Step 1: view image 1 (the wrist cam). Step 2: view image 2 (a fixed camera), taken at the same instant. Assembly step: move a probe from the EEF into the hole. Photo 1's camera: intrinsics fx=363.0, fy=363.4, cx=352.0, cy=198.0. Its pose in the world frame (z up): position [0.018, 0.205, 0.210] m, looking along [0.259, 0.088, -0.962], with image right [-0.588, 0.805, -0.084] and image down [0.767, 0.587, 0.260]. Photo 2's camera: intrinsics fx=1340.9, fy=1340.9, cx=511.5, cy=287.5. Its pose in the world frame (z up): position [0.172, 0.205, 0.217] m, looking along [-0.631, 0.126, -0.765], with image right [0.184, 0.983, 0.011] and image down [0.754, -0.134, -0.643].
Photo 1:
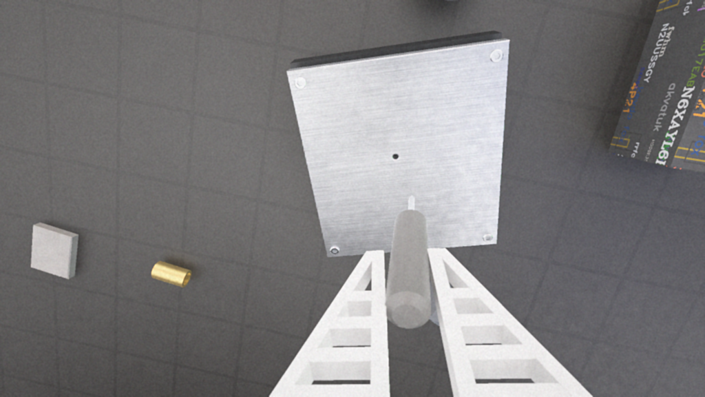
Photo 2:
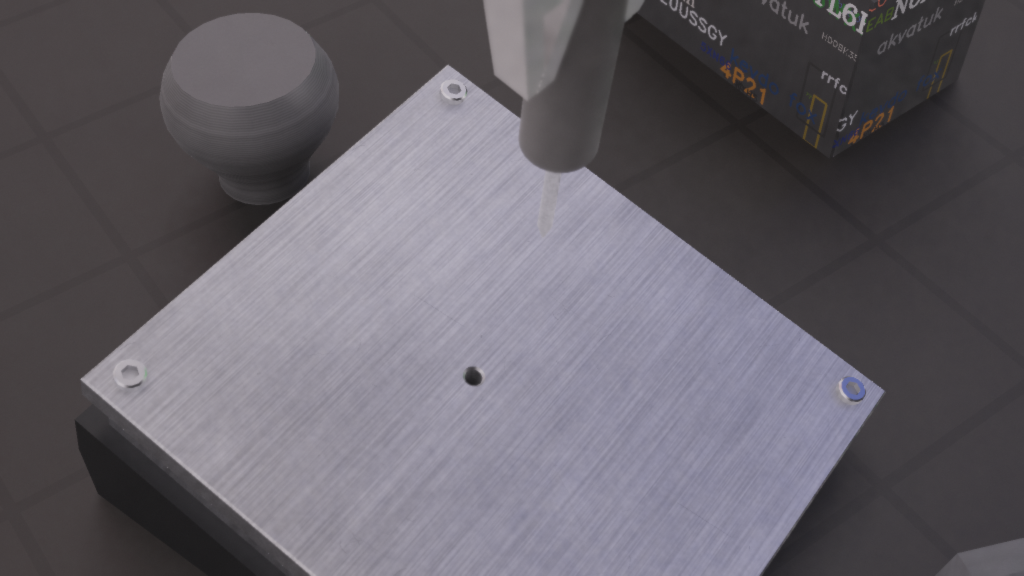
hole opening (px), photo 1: (395, 157)
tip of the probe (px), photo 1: (411, 195)
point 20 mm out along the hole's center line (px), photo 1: (397, 174)
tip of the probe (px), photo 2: (542, 236)
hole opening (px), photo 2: (474, 376)
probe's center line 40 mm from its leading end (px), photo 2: (571, 63)
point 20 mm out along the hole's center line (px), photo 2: (497, 319)
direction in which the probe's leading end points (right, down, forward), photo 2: [-0.07, 0.51, 0.86]
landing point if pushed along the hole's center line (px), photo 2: (489, 360)
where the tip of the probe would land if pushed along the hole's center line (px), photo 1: (404, 156)
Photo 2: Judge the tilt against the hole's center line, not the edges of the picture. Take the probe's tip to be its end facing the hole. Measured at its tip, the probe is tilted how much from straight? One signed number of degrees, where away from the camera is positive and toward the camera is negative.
+3.6°
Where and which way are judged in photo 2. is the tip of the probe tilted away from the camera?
yes
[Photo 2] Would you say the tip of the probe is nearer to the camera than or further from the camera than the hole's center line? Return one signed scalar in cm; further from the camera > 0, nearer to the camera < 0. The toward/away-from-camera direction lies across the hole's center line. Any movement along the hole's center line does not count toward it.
0.4
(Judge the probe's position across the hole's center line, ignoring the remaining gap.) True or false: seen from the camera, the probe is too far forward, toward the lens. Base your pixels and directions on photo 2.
False
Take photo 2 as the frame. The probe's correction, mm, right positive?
-1 mm
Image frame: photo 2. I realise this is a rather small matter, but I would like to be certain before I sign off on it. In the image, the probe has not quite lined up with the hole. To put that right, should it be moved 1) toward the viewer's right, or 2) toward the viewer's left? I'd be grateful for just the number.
2
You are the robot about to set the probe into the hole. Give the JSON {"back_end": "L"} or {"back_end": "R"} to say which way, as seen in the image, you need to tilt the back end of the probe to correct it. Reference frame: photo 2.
{"back_end": "R"}
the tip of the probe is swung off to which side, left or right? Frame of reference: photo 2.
right
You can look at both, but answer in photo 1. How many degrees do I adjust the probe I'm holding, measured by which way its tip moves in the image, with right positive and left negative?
-5.2°
